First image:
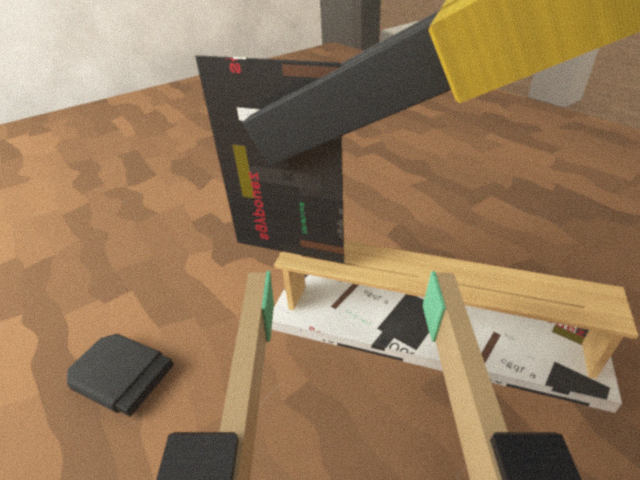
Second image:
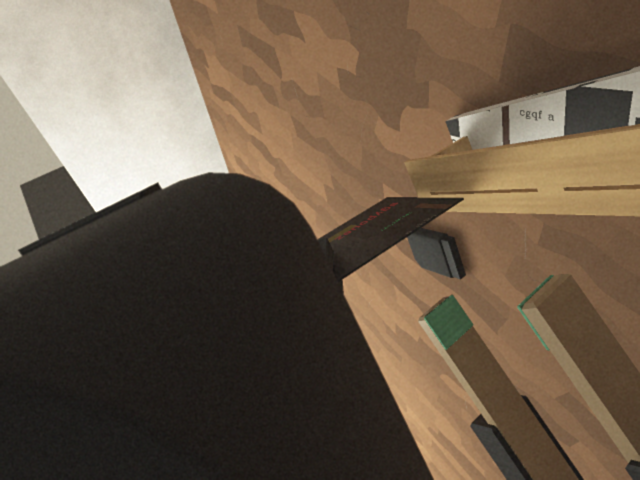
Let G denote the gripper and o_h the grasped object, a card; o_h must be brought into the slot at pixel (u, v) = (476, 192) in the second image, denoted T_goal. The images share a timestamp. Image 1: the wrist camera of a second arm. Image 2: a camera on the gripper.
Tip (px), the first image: [288, 252]
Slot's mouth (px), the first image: [357, 265]
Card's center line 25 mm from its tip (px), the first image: [283, 208]
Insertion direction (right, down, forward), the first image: [0.06, 0.78, 0.63]
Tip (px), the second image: [421, 197]
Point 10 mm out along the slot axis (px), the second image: [457, 204]
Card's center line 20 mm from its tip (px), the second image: [387, 219]
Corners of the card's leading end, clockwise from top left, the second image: [388, 196], [461, 197], [462, 199], [389, 198]
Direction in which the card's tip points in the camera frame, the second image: [0.81, -0.49, 0.32]
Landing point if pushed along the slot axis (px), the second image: [423, 196]
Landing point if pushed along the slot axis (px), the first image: [289, 255]
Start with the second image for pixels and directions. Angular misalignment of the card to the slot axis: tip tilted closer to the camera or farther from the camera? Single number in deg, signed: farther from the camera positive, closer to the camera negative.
+0.2
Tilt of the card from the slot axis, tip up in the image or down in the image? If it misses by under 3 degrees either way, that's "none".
none
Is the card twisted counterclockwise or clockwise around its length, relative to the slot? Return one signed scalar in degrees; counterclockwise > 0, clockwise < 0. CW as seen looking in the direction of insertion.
-1.2
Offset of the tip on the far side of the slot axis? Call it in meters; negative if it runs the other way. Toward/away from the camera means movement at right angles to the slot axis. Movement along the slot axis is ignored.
+0.0312
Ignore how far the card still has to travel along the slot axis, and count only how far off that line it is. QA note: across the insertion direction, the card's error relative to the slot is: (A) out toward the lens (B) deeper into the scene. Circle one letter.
B
